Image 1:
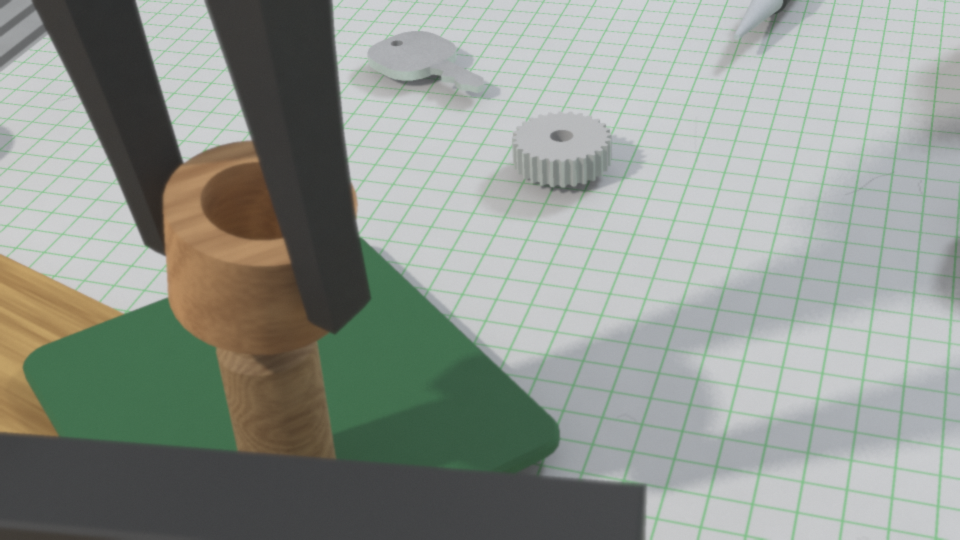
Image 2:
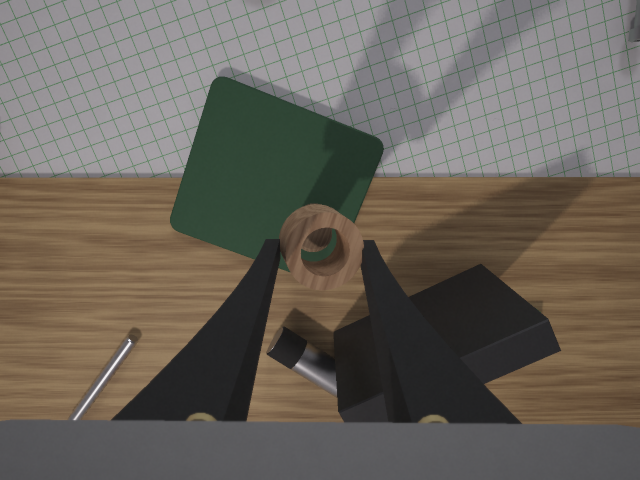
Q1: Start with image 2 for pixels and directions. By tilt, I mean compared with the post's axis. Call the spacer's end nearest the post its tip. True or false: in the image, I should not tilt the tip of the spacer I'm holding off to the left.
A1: True
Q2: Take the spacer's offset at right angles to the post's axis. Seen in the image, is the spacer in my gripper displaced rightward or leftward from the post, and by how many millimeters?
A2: Rightward, 1.1 mm
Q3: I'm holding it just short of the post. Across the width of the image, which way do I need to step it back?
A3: To the left.
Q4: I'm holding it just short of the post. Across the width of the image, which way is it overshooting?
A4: To the right.
